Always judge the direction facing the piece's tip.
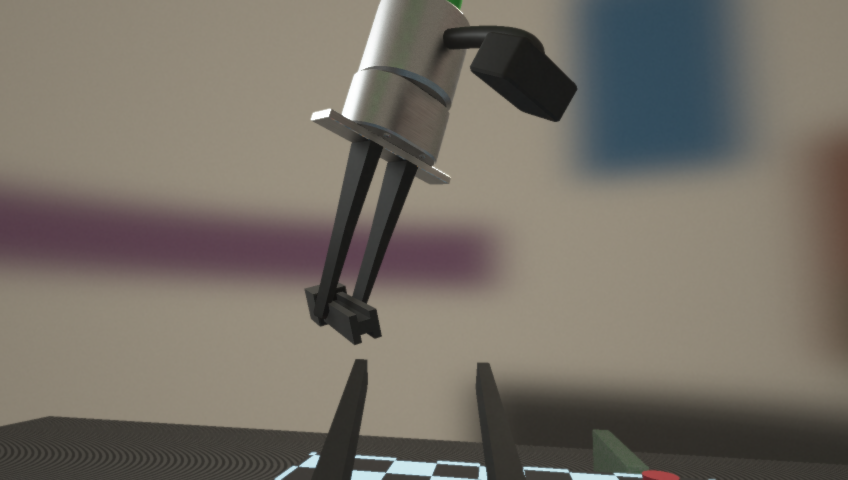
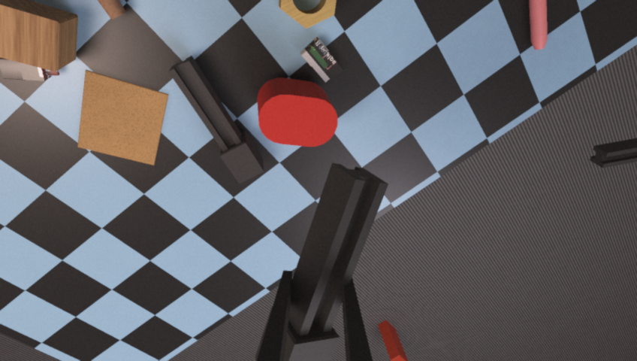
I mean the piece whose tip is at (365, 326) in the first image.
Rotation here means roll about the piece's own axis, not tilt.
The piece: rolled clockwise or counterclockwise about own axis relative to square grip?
counterclockwise
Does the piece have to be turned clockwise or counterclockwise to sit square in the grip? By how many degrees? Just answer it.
clockwise, 32 deg
